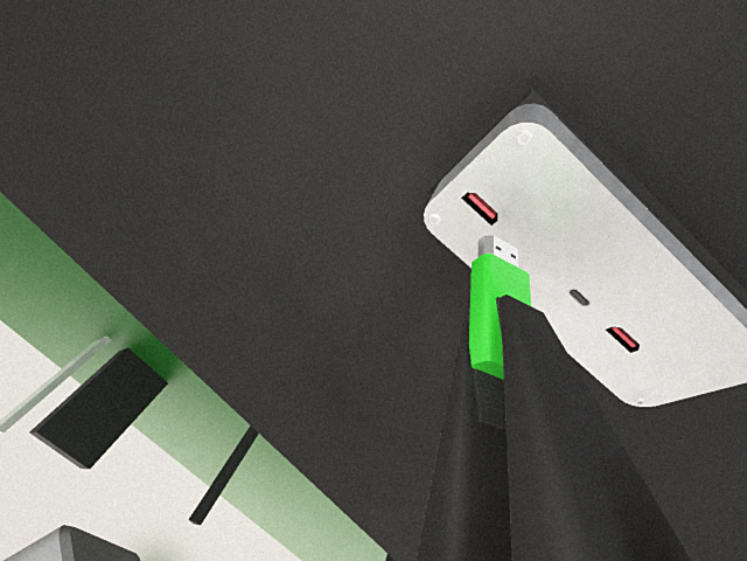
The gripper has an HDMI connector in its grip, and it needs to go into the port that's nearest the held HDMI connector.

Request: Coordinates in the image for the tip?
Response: [500, 244]

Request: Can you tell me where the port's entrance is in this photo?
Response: [481, 207]

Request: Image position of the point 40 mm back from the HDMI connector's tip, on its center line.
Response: [502, 364]

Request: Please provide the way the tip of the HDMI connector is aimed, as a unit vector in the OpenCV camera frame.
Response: [0.16, -0.83, 0.53]

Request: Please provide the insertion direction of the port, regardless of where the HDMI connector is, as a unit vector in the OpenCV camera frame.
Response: [0.35, -0.60, 0.71]

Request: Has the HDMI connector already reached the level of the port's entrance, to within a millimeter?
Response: No

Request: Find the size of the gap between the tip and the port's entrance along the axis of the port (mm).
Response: 11.0 mm

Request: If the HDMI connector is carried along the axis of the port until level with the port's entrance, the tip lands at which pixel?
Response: [504, 227]

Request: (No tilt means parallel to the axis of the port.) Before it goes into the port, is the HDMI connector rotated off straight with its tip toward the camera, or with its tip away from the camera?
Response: It's rotated with its tip toward the camera.

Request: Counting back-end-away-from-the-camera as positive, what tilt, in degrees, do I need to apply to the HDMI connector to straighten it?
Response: -17 degrees

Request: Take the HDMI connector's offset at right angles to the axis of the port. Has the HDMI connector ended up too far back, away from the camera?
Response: Yes

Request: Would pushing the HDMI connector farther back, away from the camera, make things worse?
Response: Yes

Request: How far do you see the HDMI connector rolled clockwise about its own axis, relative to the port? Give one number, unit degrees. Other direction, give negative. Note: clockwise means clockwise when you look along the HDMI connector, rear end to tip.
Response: -3

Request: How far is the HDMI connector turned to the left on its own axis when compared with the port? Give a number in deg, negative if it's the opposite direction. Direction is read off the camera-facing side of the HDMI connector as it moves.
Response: 3

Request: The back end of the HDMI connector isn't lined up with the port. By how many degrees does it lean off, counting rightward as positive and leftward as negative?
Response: +11°

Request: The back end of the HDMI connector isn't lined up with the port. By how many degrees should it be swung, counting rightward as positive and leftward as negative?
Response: -11°

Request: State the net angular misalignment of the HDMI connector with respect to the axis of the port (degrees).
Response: 20 degrees
